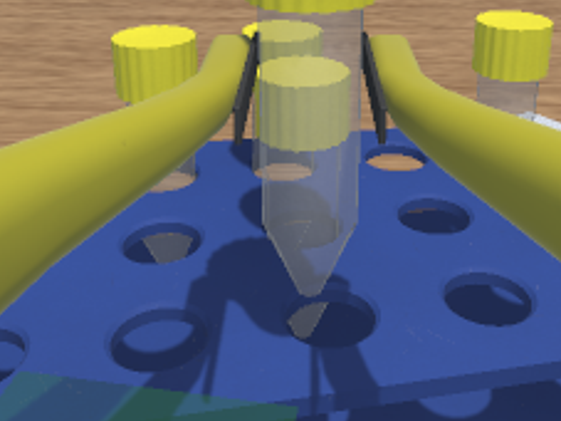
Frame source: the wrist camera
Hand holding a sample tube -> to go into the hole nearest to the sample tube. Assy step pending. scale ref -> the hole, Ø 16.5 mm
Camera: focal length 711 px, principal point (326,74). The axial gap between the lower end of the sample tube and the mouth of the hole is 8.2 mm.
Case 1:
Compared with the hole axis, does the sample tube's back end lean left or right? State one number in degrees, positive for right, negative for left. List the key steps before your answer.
Tip at (309,289)
30 mm back along its center line: (310,128)
If it were straight, that would be at (310,128)
The difference has a component of 0.0 px right
At about 6.35 px/mm, that's 0.0 / 6.35 = 0.0 mm
Its back end leans asin(0.0 / 30) = 0° that way
So: 0
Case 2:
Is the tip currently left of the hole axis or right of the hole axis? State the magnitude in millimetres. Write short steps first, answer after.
Tip at (309,289), hole at (330,313)
Gap along the axis ≈ 8.2 mm
Pushed straight in, it lands at (309,329)
Its miss has a component of 20.5 px left
Scale that way ≈ 5.61 px/mm
Offset = 20.5 / 5.61 = 3.7 mm
So: Left, 3.7 mm
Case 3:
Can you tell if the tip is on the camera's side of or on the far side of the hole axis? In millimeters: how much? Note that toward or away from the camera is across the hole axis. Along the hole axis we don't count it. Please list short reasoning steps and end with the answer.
Tip at (309,289), hole at (330,313)
Gap along the axis ≈ 8.2 mm
Pushed straight in, it lands at (309,329)
Its miss has a component of 16.2 px towards the camera
Scale that way ≈ 3.7 px/mm
Offset = 16.2 / 3.7 = 4.4 mm
So: Camera's side, 4.4 mm
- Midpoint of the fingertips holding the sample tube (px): (310,45)
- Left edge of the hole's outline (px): (285,312)
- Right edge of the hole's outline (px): (375,313)
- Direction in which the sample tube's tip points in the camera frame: [-0.01, 0.94, 0.33]
